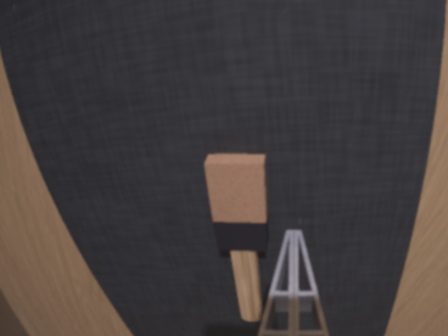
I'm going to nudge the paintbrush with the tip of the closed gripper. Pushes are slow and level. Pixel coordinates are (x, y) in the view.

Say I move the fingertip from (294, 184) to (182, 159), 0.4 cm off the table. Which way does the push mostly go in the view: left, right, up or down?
left

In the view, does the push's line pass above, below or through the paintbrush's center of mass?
Above it

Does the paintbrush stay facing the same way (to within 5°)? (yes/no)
no
